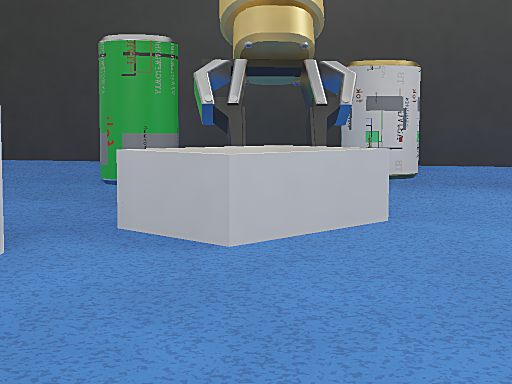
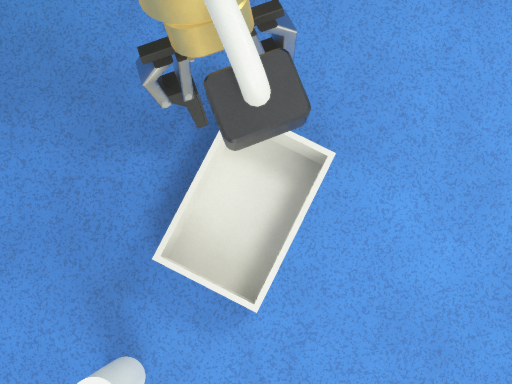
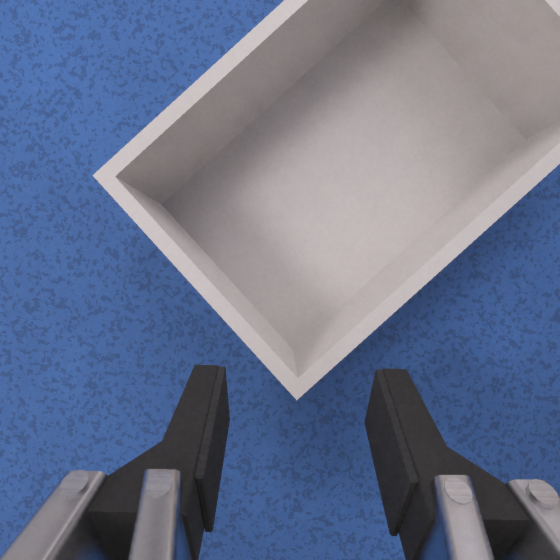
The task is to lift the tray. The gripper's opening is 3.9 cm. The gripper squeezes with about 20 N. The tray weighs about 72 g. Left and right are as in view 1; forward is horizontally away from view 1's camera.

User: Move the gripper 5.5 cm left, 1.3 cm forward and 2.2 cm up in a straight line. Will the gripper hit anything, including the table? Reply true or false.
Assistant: false
